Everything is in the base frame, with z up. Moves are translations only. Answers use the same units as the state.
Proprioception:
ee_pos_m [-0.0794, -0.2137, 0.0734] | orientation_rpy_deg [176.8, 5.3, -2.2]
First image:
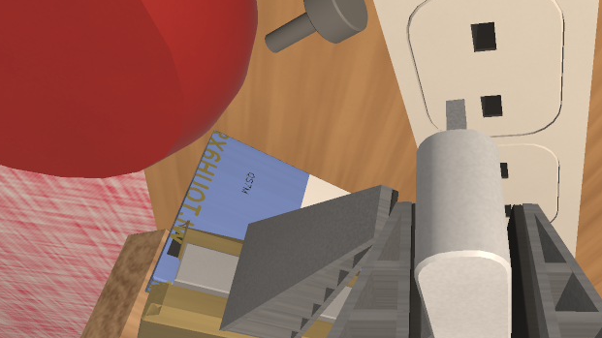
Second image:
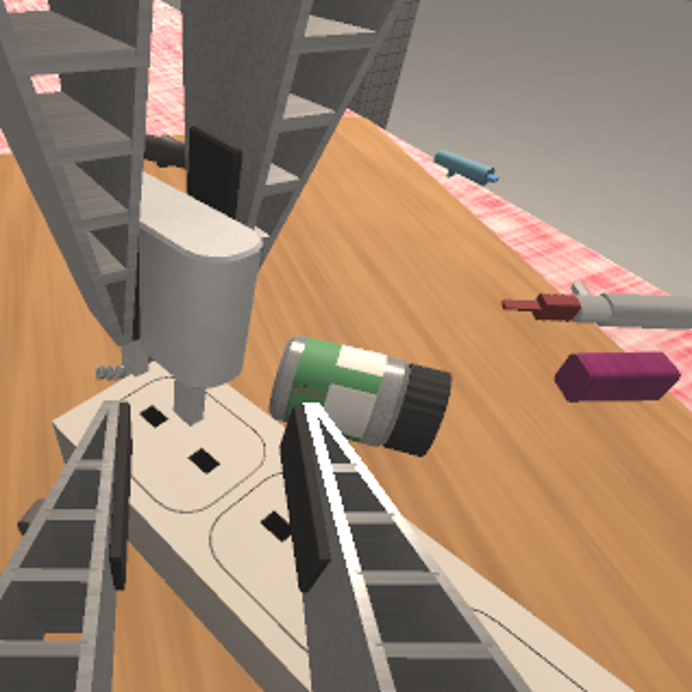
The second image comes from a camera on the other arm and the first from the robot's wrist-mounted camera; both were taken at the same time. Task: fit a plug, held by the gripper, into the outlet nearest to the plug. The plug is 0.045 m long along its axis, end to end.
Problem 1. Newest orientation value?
[176.8, 5.3, -2.2]
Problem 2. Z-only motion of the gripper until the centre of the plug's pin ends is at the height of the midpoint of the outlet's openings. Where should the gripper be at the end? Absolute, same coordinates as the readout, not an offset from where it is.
[-0.0794, -0.2137, 0.0502]
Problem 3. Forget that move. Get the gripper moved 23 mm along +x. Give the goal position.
[-0.0564, -0.2137, 0.0734]
